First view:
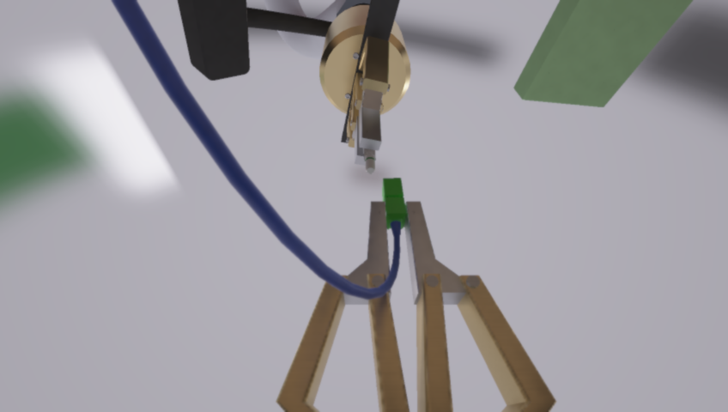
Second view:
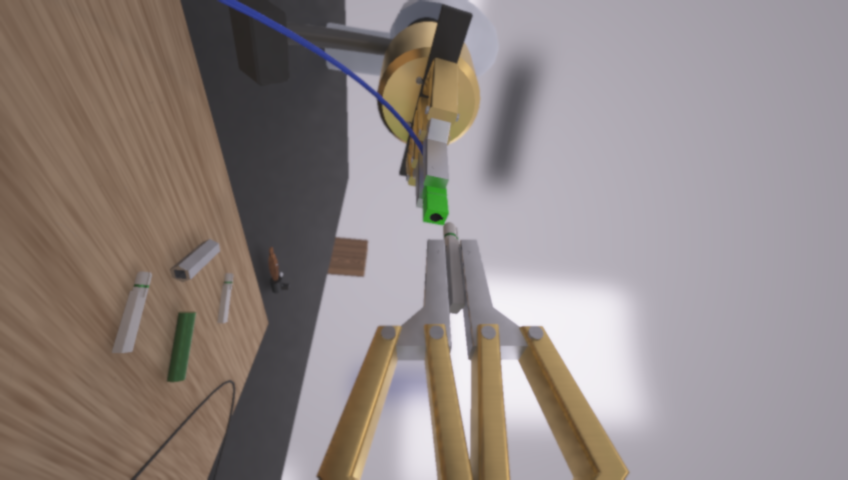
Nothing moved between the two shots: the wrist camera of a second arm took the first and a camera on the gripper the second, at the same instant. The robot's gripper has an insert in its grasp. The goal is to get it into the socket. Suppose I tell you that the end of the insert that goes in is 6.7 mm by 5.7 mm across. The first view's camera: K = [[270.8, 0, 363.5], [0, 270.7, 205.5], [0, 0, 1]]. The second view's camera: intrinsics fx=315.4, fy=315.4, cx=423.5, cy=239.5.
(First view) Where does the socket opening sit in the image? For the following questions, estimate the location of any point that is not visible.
[391, 185]
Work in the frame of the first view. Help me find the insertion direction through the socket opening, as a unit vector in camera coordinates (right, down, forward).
[0.01, 0.76, -0.64]
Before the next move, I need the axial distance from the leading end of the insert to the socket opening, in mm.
14.8 mm
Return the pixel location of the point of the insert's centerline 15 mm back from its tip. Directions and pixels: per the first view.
[369, 153]
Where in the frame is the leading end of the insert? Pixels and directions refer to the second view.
[448, 225]
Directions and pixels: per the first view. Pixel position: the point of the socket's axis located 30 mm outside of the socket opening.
[387, 150]
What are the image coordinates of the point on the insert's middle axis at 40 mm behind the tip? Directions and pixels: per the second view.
[454, 302]
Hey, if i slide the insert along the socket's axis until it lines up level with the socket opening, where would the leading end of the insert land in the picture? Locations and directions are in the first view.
[371, 189]
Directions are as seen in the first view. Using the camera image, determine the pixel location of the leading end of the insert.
[370, 170]
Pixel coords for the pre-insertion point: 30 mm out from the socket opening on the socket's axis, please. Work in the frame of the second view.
[438, 264]
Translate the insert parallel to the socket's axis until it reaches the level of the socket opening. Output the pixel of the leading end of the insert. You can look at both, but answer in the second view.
[446, 203]
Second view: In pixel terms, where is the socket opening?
[435, 217]
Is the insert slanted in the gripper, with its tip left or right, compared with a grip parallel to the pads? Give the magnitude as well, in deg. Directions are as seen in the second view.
right, 1°
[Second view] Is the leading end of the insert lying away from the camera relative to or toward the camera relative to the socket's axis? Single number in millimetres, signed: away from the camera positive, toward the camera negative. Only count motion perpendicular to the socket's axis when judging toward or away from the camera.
-9.2
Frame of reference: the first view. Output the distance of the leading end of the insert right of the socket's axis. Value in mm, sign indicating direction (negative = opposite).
-10.9
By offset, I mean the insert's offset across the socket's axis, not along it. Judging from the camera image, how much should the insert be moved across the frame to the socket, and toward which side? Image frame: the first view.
10.9 mm toward the right
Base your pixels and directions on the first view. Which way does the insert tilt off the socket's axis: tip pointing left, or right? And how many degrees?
0°
